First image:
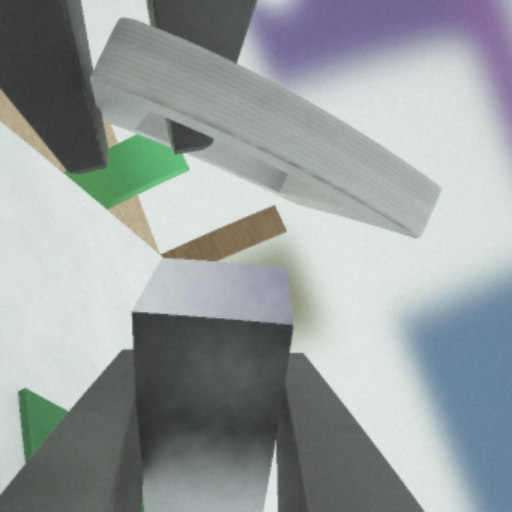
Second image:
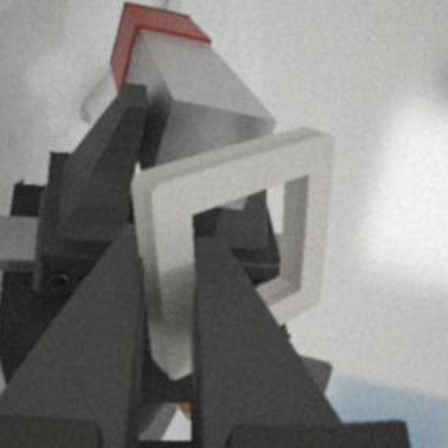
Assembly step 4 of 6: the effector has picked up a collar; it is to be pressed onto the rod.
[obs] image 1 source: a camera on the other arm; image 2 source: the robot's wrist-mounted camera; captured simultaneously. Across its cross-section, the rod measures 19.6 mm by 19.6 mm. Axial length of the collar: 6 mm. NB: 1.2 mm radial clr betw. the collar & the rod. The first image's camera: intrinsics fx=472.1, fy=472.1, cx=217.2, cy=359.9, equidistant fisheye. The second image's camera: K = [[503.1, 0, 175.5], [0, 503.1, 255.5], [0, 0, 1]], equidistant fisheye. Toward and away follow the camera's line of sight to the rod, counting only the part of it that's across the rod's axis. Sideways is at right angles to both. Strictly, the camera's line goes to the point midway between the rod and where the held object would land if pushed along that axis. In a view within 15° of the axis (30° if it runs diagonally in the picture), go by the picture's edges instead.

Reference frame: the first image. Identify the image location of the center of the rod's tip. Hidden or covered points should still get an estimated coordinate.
(218,286)
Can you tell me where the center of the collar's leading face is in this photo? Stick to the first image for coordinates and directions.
(230,160)
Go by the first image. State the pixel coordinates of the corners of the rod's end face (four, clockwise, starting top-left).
(161,257), (286,267), (293,324), (131,311)
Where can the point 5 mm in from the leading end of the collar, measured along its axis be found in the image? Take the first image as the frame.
(248,121)
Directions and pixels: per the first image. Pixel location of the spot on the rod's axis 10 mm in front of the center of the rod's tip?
(222,215)
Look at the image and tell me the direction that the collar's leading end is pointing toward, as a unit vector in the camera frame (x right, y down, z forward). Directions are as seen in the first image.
[-0.40, 0.87, 0.29]
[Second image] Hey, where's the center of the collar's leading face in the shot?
(232,243)
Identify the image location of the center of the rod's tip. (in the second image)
(211,158)
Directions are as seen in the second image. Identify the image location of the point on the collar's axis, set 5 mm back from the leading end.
(252,256)
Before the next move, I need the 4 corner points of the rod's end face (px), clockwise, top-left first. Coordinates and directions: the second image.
(173,99), (277,121), (242,209), (146,196)
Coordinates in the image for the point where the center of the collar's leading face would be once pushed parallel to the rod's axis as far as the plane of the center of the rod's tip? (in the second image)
(206,185)
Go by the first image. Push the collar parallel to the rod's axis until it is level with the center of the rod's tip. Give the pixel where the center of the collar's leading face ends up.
(221,303)
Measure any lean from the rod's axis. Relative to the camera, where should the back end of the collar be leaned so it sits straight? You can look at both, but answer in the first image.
Toward the camera
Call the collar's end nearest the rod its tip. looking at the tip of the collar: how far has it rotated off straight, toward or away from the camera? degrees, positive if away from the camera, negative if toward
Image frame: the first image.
-14°
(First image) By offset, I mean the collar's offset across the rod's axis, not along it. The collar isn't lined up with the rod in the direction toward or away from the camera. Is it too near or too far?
Too near
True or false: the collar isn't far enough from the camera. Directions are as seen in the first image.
True
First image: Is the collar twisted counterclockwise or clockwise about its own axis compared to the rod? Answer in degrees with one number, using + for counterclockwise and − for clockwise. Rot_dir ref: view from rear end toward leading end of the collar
16
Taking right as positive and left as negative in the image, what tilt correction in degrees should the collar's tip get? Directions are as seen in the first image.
20°
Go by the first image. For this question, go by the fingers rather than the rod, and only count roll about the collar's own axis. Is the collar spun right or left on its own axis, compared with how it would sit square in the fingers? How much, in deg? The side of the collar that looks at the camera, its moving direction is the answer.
right, 7°
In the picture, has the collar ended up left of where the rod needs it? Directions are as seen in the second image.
Yes
